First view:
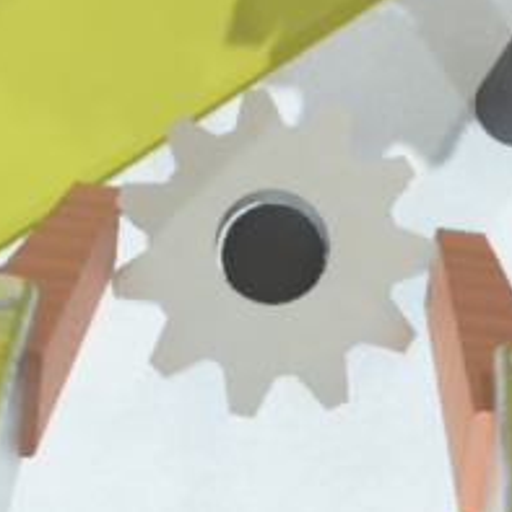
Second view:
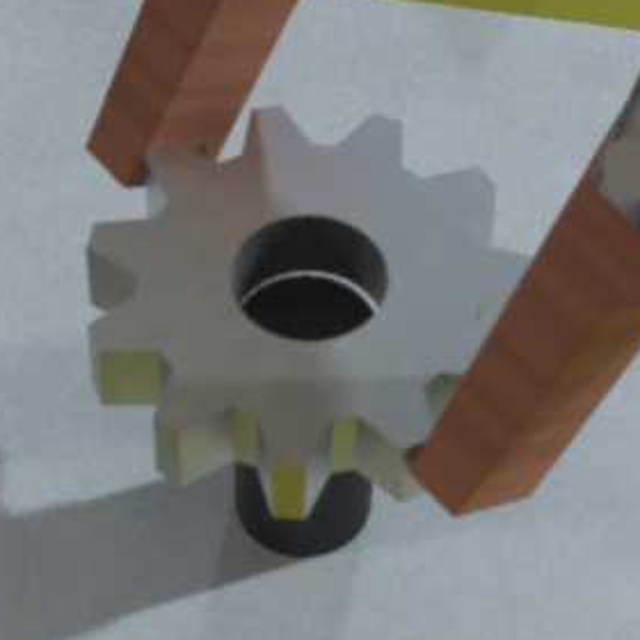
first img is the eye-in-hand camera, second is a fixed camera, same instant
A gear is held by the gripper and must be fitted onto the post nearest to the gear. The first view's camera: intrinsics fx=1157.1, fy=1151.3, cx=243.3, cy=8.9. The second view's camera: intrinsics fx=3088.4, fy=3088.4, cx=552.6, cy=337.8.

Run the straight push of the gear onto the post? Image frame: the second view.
Yes. It's lined up and straight, so slide it straight on.

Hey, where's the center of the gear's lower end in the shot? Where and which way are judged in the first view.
[271, 255]

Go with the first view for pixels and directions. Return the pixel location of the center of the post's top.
[273, 254]

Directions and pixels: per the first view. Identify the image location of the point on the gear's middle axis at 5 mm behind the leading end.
[271, 248]

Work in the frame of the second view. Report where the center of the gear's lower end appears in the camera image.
[308, 333]

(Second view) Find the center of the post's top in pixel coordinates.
[305, 333]

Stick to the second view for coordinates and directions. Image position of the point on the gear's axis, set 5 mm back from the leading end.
[309, 295]

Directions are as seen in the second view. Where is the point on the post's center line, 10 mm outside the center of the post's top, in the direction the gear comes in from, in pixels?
[307, 256]

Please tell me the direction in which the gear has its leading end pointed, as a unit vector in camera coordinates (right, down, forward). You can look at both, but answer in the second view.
[-0.07, 0.58, 0.81]

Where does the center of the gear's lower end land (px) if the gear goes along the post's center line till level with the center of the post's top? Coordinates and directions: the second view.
[308, 334]

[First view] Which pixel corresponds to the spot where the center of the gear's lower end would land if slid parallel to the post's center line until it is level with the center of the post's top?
[271, 255]
